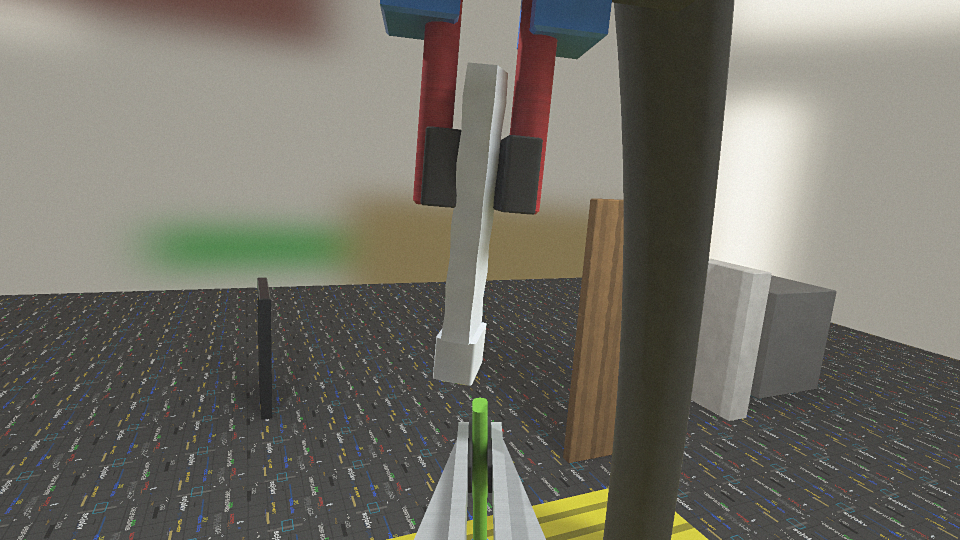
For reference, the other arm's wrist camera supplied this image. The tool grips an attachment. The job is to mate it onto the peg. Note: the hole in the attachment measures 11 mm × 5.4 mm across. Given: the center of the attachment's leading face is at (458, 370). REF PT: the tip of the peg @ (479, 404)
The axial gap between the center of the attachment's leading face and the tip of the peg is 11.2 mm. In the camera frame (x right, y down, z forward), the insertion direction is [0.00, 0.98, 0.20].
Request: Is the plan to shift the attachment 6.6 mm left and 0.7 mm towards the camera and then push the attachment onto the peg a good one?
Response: Not yet. That move goes the wrong way. Tilt the attachment's tail end 6 degrees left and 5 degrees away from the camera, pivoting on its leading end. Twist it 11 degrees counterclockwise, as seen from its tail end. Shift the attachment 6.6 mm right and 0.7 mm towards the camera. Then push it straight on.

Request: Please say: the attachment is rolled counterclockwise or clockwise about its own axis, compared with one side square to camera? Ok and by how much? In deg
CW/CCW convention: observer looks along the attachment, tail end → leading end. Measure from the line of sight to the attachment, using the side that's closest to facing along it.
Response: 11 degrees clockwise

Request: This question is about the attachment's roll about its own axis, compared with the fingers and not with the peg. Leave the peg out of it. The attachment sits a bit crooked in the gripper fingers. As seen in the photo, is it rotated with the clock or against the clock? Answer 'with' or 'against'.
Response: with

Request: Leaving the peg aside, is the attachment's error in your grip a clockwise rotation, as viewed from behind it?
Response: Yes

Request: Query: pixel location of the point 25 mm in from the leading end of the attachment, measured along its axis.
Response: (466, 293)

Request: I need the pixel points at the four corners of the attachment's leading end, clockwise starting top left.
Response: (446, 355), (482, 361), (471, 386), (432, 379)

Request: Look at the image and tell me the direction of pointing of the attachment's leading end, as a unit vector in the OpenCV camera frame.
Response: [-0.10, 0.96, 0.27]

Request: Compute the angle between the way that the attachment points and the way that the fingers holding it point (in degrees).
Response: 7

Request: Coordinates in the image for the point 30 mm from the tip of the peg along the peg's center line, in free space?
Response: (479, 311)

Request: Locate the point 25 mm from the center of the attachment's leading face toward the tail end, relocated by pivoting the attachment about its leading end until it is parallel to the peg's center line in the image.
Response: (457, 290)

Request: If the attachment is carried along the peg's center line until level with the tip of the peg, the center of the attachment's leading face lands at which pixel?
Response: (458, 404)
